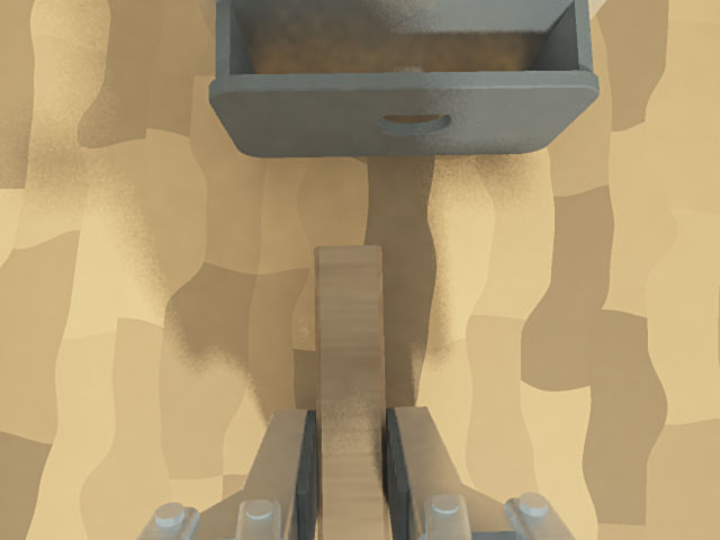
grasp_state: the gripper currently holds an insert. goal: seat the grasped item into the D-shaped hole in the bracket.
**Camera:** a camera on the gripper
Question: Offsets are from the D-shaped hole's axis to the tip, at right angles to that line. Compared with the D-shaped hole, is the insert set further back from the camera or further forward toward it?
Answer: Further back

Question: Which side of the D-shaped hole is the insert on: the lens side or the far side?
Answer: the far side

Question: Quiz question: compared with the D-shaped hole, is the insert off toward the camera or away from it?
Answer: Away from it

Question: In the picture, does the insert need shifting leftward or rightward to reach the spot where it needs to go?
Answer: It needs shifting rightward.
